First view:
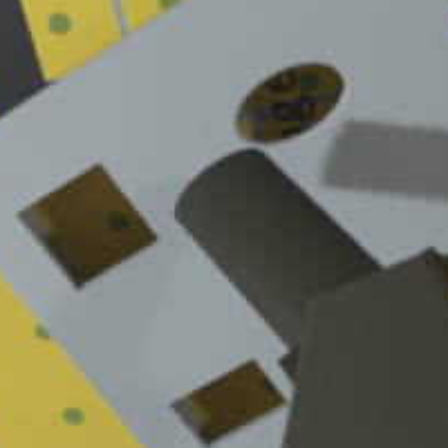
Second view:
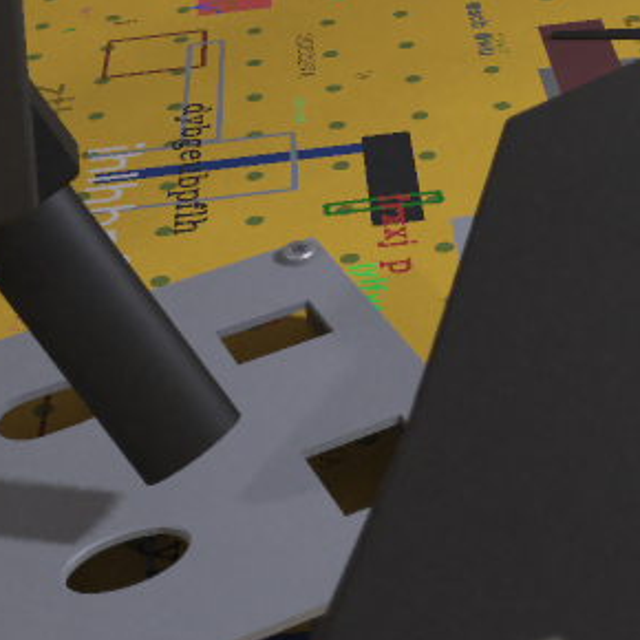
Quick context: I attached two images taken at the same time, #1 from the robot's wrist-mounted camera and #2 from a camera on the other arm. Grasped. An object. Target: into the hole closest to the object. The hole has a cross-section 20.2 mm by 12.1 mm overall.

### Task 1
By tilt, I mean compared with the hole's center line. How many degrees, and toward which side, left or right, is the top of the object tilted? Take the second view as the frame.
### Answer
25 degrees, left
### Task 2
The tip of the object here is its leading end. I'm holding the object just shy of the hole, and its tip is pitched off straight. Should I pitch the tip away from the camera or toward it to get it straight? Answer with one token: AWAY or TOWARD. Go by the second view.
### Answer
AWAY
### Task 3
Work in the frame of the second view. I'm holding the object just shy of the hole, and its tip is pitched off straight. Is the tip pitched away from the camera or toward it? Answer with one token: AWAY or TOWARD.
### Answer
TOWARD
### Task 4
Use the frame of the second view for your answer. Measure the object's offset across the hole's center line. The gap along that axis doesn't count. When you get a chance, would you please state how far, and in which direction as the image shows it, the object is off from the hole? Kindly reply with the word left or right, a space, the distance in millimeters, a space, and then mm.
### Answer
right 13.3 mm
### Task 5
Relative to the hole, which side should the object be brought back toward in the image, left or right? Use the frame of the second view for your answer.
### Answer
Left
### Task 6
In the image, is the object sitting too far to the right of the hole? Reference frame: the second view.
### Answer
Yes
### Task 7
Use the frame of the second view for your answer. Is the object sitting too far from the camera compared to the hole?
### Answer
Yes
